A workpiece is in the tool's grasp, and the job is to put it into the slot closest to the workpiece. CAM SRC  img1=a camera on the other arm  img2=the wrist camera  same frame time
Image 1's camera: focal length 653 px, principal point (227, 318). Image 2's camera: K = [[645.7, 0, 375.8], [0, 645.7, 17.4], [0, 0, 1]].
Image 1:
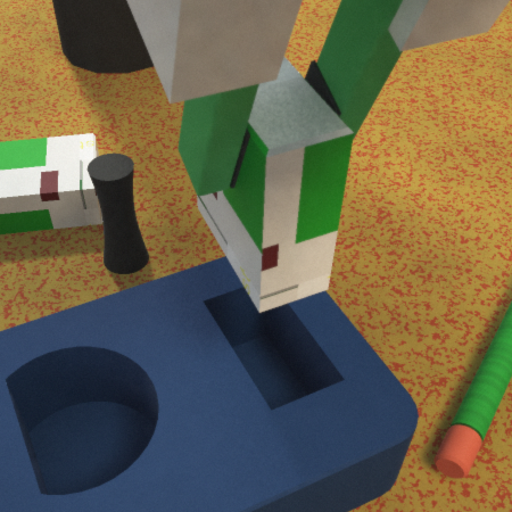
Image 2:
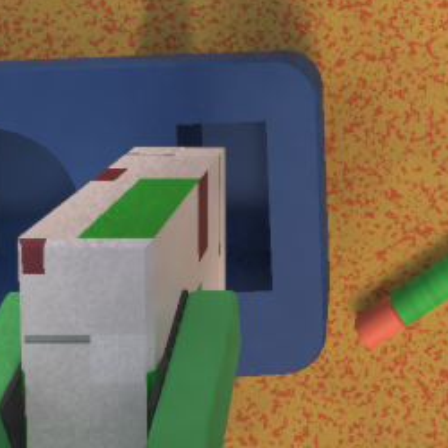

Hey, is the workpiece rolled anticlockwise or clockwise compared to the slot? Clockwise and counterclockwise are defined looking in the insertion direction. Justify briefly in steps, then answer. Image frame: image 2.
Across its leading end, its midline runs from (142, 239) to (221, 239)
Matched to the slot, that would run from (142, 241) to (221, 238)
So it's rolled about 3° clockwise
So: clockwise
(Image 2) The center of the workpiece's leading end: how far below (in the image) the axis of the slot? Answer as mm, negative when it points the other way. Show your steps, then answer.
Leading end at (182, 239), slot at (224, 208)
Gap along the axis ≈ 33.6 mm
Pushed straight in, it lands at (214, 193)
Its miss has a component of 15.1 px toward the top of the picture
Scale that way ≈ 3.72 px/mm
Offset = 15.1 / 3.72 = 4.1 mm
So: -4.1
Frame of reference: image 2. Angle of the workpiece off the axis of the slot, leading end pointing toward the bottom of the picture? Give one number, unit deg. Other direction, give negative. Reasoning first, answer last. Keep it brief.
Leading end at (182, 239)
30 mm back along its center line: (131, 314)
If it were straight, that would be at (136, 305)
The difference has a component of 9.1 px toward the bottom of the picture
At about 5.88 px/mm, that's 9.1 / 5.88 = 1.5 mm
Its back end leans asin(1.5 / 30) = 3° that way, so its leading end points toward the top of the picture
So: -3
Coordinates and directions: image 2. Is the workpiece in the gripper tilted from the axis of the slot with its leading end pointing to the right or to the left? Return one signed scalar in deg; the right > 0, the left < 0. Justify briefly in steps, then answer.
Leading end at (182, 239)
30 mm back along its center line: (131, 314)
If it were straight, that would be at (136, 305)
The difference has a component of 4.3 px to the left
At about 6.03 px/mm, that's 4.3 / 6.03 = 0.7 mm
Its back end leans asin(0.7 / 30) = 1° that way, so its leading end points to the right
So: 1
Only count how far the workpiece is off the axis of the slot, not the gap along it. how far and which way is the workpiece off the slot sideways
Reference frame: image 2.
2.7 mm left
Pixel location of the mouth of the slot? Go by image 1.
(270, 338)
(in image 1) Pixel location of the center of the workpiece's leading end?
(259, 249)
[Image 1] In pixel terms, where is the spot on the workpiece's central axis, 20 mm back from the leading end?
(261, 190)
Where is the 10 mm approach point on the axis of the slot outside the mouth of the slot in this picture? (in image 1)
(271, 316)
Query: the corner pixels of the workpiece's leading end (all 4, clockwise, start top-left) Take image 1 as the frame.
(202, 211), (257, 195), (322, 290), (261, 311)
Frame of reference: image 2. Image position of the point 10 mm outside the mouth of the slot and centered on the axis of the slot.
(217, 220)
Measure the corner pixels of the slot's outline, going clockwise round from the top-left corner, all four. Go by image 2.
(176, 124), (266, 121), (272, 290), (183, 295)
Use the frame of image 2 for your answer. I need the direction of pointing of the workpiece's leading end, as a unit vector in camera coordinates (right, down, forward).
[-0.02, -0.08, 1.00]
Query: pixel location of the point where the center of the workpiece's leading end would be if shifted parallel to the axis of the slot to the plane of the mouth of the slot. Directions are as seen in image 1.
(256, 331)
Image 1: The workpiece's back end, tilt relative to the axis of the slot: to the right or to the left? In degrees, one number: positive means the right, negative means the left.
0
